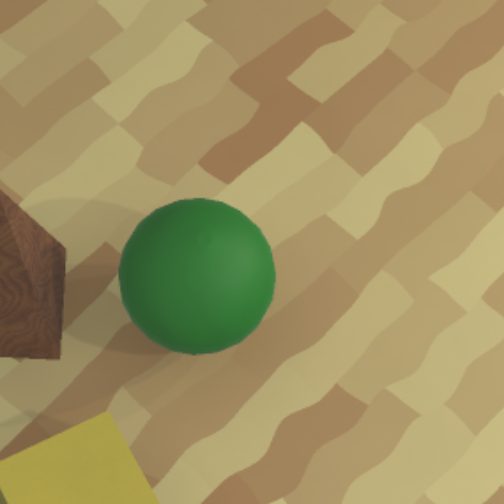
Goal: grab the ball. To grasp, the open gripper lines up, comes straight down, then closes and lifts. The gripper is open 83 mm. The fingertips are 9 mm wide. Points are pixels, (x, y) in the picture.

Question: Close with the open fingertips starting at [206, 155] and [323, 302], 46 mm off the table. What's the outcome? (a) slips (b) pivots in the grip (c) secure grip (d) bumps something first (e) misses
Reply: a
